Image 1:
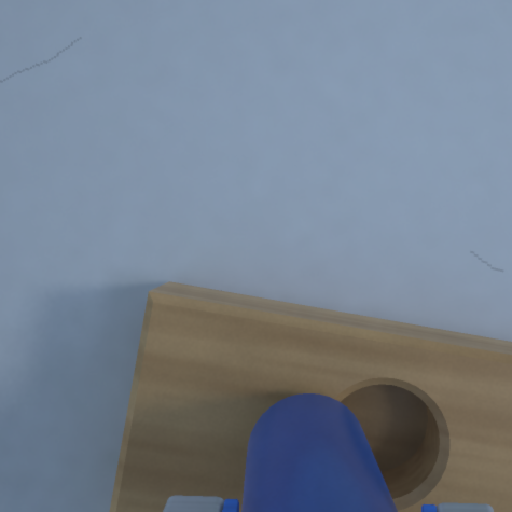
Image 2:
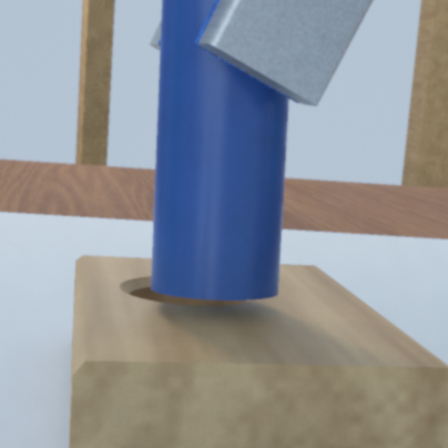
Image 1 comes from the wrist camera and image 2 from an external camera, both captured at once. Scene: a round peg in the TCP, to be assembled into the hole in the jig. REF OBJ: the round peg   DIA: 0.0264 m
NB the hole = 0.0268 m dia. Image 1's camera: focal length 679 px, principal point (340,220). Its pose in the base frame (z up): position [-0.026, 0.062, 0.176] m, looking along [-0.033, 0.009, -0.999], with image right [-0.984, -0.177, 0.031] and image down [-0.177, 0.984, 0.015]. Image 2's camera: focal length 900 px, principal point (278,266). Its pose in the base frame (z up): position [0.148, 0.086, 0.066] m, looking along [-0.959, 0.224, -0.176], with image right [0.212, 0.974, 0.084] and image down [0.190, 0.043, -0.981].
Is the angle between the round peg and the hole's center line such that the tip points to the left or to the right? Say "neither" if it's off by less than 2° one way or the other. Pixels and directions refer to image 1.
left
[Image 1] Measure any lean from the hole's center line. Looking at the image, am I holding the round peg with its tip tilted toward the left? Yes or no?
Yes
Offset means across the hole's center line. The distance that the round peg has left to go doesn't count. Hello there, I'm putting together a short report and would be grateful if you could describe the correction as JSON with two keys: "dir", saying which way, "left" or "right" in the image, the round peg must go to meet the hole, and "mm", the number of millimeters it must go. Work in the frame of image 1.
{"dir": "right", "mm": 17}
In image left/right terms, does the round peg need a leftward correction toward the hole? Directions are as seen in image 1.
No
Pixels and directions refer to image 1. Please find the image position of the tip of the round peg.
(307,452)
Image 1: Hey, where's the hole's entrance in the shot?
(382,445)
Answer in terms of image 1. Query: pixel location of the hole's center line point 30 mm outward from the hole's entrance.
(397,502)
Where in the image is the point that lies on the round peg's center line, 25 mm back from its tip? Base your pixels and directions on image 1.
(315,501)
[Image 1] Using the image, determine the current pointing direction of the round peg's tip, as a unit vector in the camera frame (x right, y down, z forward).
[-0.10, -0.01, 0.99]
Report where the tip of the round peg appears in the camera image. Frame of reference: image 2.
(214,290)
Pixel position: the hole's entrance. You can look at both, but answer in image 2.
(188,289)
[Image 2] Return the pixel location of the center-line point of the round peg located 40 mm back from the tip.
(224,94)
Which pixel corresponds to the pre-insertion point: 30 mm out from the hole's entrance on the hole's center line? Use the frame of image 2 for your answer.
(197,155)
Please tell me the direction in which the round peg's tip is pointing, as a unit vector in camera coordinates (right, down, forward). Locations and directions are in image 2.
[-0.05, 0.99, 0.11]
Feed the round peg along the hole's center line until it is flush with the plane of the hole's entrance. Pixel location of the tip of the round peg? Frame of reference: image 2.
(213,307)
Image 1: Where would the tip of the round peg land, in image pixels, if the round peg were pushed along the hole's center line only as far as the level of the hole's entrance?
(307,447)
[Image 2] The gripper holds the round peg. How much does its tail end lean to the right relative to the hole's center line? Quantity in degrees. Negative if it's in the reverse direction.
-1
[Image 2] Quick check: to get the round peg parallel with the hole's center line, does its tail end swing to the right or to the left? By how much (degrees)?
right, 1°
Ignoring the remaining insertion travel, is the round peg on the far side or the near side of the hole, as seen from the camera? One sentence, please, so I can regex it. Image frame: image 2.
It is on the near side.
